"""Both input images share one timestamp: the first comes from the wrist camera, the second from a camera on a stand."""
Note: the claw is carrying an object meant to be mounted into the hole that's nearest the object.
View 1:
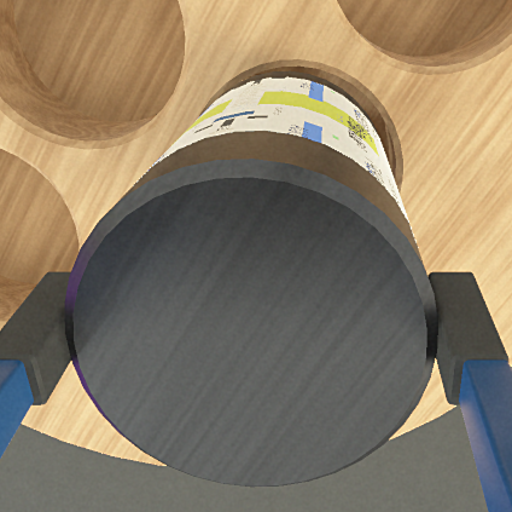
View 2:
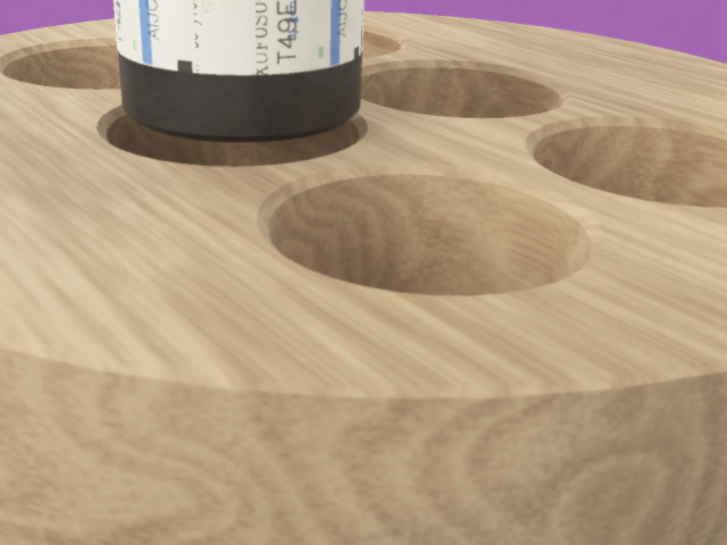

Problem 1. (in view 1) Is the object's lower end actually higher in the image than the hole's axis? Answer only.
yes

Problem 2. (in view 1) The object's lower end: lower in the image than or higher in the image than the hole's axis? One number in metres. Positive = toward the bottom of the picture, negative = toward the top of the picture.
-0.0013

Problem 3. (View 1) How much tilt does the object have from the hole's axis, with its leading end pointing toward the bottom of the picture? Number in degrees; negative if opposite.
0

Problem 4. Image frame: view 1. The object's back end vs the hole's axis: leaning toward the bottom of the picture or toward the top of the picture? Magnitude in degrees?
0°

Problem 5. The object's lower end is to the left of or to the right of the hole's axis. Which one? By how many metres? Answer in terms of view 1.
0.0021 m left

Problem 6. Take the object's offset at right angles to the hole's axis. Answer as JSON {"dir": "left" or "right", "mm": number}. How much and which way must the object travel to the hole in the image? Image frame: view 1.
{"dir": "right", "mm": 2.1}

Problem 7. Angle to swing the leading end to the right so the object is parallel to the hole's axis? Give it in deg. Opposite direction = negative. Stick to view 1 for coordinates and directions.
0
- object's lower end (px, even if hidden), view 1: (288, 171)
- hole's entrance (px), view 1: (295, 173)
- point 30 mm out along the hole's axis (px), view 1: (290, 202)
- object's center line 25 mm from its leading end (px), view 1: (282, 196)
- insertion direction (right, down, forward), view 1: [0.00, -0.41, 0.91]
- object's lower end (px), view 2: (243, 109)
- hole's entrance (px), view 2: (234, 122)
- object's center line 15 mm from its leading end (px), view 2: (241, 47)
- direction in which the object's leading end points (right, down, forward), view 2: [-0.03, 0.90, 0.43]
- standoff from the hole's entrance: 0.0029 m
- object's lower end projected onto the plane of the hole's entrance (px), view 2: (243, 120)
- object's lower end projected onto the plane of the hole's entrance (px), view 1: (288, 168)

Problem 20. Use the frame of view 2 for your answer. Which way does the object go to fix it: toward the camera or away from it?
Toward the camera, 1.3 mm.

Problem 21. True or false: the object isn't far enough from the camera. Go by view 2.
False
